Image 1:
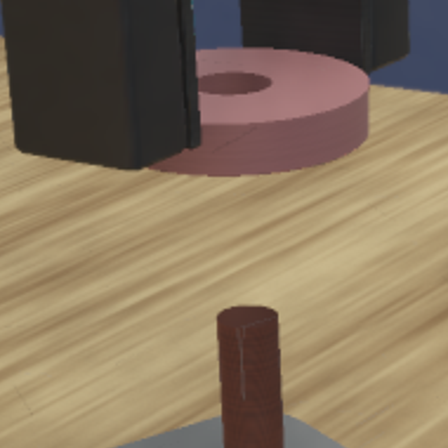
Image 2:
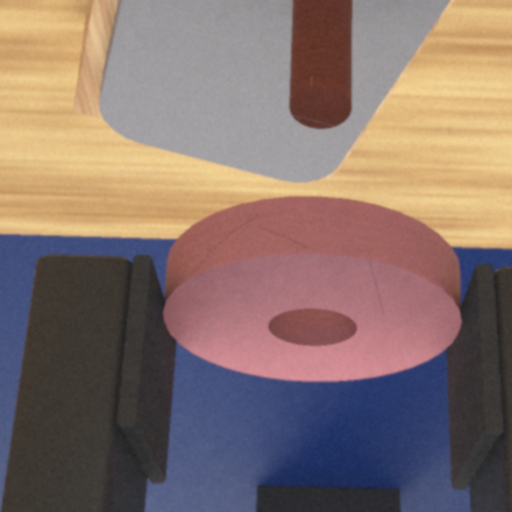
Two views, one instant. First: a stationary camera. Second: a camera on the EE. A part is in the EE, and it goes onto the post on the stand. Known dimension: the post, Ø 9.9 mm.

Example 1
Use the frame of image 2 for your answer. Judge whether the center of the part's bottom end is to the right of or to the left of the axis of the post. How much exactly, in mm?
Left, 0.5 mm
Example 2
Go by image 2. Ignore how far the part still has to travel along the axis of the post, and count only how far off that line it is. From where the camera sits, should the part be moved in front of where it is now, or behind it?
behind
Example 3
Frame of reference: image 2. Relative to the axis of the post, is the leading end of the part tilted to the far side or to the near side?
Near side
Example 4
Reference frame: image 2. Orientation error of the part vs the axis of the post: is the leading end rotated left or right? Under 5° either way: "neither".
neither
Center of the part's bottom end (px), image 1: x=232, y=133
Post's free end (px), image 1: x=247, y=316
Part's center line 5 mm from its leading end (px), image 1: x=231, y=102
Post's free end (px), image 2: x=320, y=107
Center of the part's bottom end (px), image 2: x=313, y=277
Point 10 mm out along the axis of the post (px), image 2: x=319, y=160
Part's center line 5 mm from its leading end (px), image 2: x=313, y=308
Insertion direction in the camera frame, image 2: [0.01, -0.95, 0.31]
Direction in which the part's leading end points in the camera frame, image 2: [0.02, -0.96, 0.28]
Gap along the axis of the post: 30.8 mm
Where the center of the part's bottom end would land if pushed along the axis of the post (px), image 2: x=317, y=104
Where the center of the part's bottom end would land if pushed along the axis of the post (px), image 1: x=241, y=316
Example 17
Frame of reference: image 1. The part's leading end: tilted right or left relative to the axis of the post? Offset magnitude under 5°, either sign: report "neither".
neither
